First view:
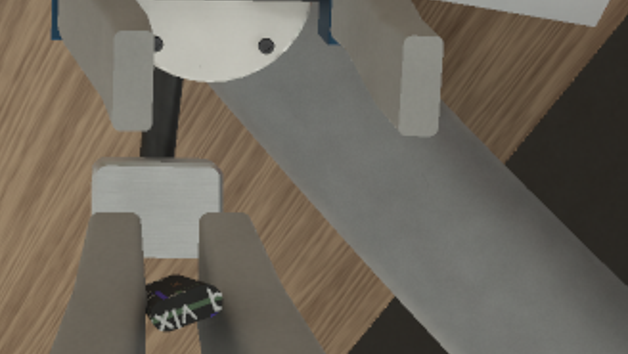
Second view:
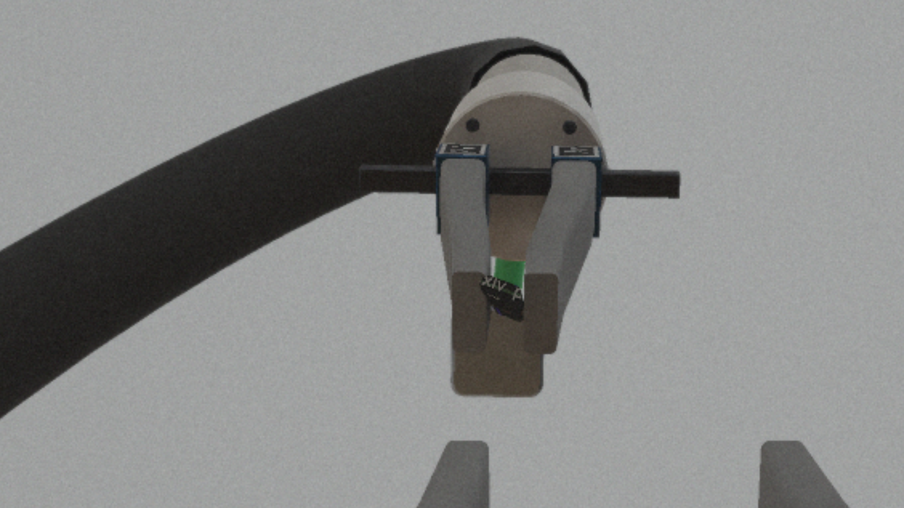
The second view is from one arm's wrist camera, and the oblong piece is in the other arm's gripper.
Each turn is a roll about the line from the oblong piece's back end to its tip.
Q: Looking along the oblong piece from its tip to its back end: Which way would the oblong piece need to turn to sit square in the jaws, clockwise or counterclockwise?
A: Counterclockwise

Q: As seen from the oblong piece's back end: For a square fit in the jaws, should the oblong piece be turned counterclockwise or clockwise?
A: Clockwise

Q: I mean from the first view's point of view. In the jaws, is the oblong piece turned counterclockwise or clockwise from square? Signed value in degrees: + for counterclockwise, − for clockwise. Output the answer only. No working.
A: 20
